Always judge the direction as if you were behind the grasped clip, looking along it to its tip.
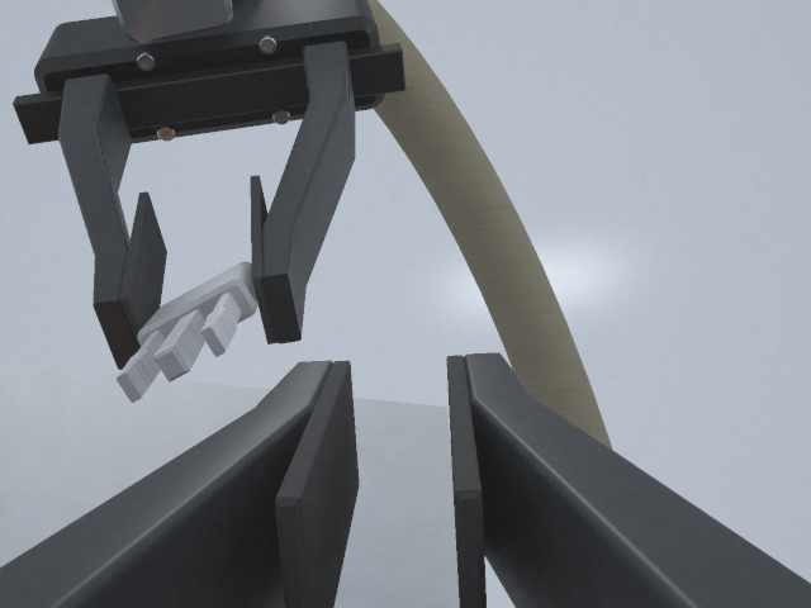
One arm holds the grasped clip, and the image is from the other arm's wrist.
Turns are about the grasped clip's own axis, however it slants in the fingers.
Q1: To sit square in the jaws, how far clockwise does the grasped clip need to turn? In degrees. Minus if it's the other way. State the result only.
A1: -20
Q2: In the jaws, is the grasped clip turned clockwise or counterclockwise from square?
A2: clockwise
